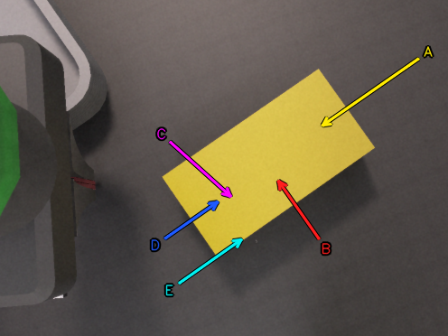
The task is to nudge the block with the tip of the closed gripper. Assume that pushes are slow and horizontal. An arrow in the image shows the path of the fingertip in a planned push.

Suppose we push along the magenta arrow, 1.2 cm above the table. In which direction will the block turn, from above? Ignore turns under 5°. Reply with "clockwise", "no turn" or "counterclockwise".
counterclockwise
